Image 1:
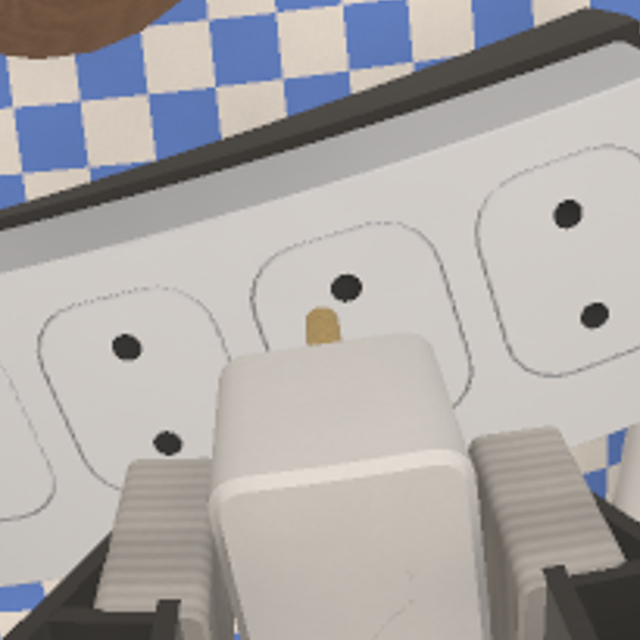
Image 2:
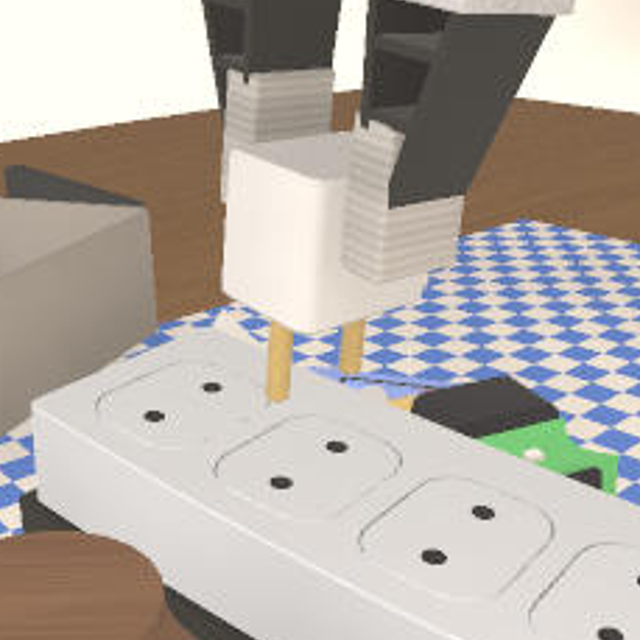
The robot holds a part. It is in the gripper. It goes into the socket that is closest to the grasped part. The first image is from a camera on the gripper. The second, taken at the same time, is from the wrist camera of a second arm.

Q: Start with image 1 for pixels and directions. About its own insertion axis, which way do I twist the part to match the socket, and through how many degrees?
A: Counterclockwise, through 9 degrees.
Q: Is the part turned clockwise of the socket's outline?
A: Yes.
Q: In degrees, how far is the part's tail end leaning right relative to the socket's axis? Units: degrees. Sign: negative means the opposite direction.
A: 1
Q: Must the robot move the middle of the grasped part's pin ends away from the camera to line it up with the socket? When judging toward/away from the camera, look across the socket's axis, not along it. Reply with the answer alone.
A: yes
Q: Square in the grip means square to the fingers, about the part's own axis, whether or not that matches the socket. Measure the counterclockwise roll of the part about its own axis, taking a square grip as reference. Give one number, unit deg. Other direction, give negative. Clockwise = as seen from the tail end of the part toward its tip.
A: 4
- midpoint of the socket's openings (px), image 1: [364, 339]
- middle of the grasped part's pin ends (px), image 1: [331, 380]
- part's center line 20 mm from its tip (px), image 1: [341, 460]
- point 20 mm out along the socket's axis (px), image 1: [375, 400]
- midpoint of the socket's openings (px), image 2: [309, 464]
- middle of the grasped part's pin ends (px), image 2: [314, 384]
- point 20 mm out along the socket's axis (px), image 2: [316, 379]
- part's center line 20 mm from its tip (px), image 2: [323, 287]
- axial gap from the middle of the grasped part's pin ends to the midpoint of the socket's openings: 23.4 mm
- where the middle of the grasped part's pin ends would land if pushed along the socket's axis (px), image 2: [306, 485]
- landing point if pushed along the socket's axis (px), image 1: [324, 310]
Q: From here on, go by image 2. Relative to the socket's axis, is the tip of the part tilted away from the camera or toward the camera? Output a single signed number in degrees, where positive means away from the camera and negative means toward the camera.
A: -1
